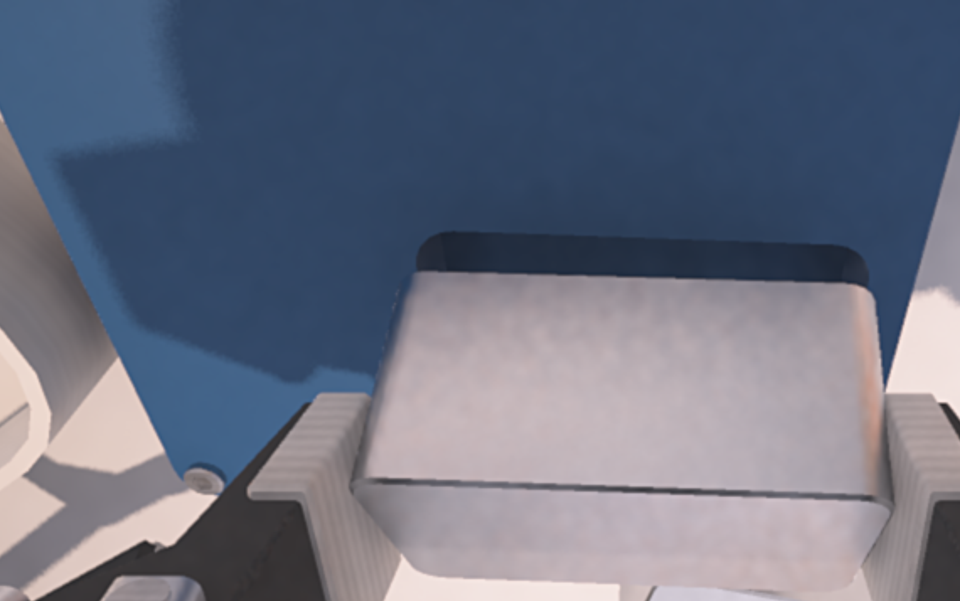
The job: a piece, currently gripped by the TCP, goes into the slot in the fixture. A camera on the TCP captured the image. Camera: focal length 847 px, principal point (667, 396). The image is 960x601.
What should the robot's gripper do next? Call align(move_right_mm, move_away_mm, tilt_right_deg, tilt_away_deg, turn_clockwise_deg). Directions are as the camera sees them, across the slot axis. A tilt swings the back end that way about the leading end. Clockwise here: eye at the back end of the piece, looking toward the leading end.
align(0.4, 4.0, 1, -19, 2)
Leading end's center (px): (638, 348)
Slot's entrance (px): (642, 343)
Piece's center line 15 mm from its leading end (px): (632, 448)
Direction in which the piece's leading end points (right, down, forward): [0.04, -0.87, 0.50]
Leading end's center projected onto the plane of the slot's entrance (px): (640, 321)
